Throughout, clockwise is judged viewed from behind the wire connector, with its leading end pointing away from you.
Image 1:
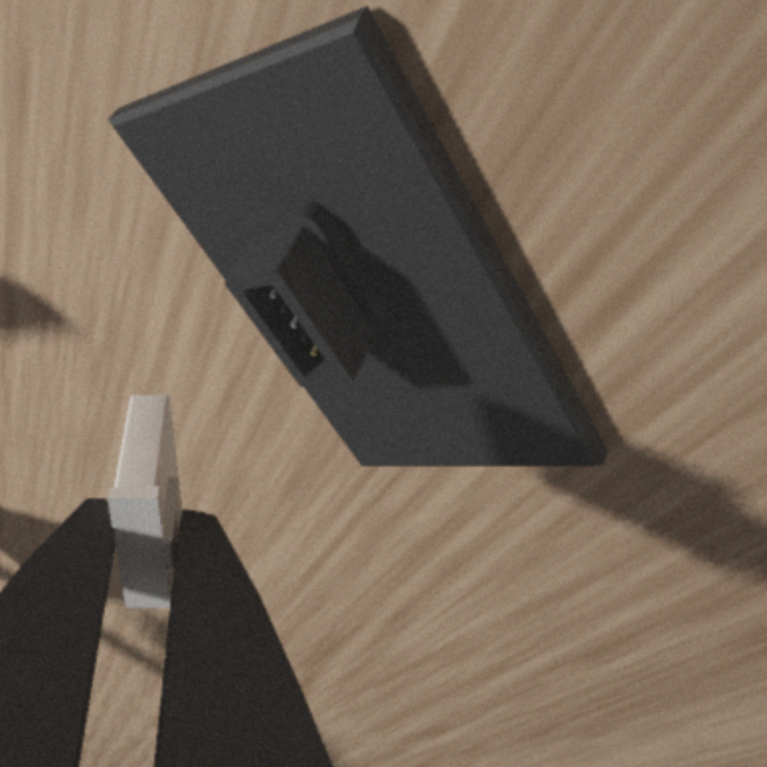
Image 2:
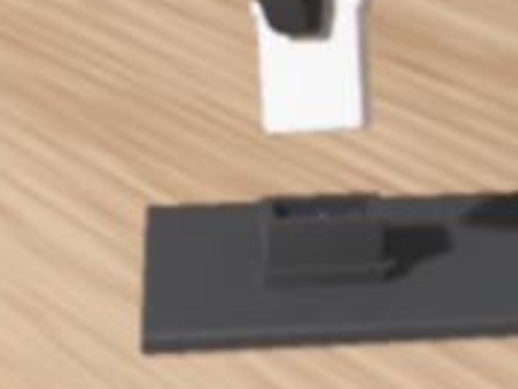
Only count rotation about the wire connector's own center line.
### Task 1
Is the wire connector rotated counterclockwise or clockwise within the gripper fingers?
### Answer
counterclockwise
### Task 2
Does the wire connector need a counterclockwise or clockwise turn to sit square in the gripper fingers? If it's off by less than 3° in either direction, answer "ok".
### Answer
clockwise
